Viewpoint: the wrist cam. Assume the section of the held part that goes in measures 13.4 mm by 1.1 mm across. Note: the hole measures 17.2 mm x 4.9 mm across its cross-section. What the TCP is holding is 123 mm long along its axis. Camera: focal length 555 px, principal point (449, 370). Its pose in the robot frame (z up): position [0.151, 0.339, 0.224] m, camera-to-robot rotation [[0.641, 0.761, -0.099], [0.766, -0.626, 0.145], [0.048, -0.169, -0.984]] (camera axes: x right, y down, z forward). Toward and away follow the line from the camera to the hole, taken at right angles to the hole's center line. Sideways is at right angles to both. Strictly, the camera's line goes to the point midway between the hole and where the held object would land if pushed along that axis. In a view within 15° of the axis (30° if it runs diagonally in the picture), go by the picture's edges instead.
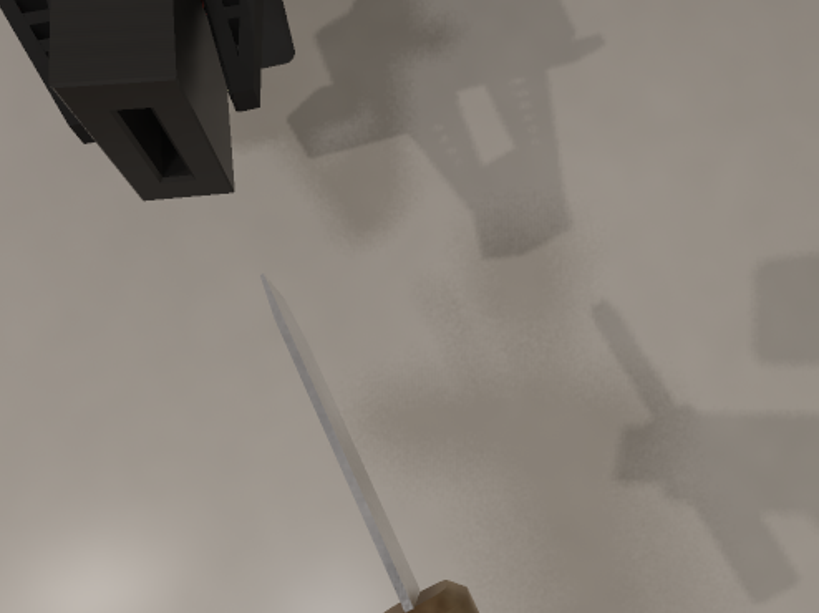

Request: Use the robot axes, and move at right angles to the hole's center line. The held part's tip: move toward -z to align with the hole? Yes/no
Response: yes
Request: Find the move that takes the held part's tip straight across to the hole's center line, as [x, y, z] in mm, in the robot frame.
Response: [-8.8, -15.4, -4.2]
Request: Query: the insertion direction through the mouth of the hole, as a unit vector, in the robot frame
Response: [-0.85, 0.51, -0.09]
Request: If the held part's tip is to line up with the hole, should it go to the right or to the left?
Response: left
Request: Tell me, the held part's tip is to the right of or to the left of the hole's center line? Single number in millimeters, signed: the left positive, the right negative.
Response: -15
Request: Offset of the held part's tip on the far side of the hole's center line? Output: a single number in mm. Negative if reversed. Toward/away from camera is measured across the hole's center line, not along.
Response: -10
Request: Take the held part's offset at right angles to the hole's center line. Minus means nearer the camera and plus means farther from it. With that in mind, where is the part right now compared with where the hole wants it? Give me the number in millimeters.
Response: -10 mm
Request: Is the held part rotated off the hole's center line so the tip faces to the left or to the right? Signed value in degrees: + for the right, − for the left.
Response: -16
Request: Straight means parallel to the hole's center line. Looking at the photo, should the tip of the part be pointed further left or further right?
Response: It should be pointed further right.
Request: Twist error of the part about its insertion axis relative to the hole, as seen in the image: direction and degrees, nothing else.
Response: counterclockwise 6°
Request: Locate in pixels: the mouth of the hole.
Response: (157, 148)
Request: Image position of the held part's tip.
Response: (272, 286)
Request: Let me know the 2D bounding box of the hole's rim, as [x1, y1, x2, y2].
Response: [116, 111, 191, 180]
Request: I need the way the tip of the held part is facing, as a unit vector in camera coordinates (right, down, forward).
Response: [-0.44, -0.87, 0.21]
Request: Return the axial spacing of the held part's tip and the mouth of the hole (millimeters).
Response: 29 mm
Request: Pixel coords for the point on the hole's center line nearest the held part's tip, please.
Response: (162, 313)
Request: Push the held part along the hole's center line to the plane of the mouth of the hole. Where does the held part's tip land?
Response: (257, 119)
